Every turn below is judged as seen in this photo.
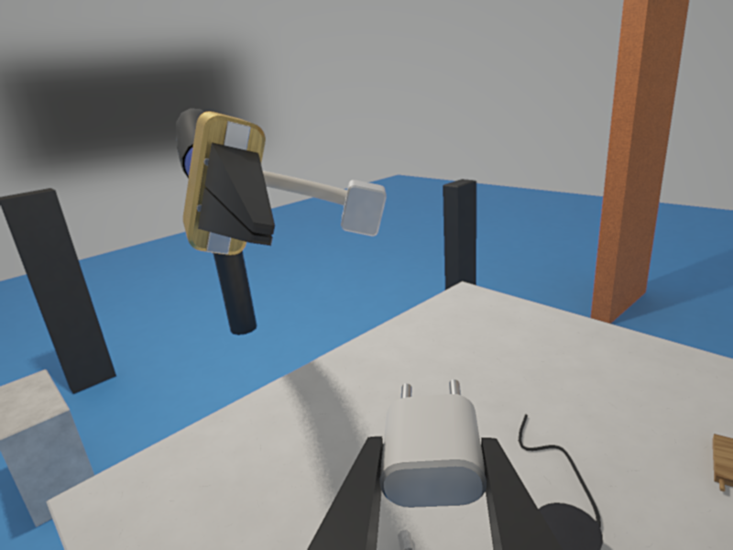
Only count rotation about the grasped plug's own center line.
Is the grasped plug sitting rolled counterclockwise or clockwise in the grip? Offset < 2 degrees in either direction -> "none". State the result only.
counterclockwise
